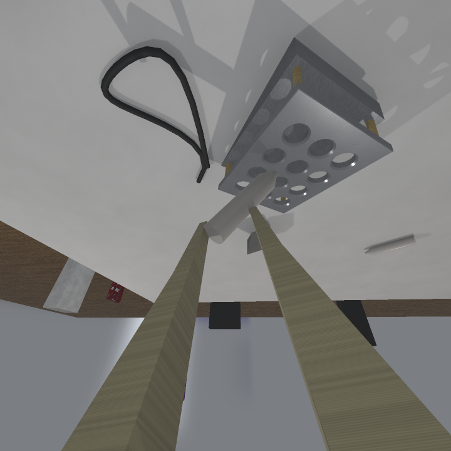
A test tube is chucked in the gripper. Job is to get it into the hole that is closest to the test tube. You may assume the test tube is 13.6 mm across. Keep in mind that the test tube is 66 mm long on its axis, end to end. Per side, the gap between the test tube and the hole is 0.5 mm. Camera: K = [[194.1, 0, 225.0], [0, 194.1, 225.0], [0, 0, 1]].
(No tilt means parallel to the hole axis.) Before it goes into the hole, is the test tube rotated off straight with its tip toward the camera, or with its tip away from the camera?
It's rotated with its tip away from the camera.
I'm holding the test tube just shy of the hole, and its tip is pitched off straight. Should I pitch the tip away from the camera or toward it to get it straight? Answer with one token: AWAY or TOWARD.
TOWARD
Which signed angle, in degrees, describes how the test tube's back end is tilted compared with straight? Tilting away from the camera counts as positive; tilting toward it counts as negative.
-18.9°
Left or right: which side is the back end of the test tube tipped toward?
Left
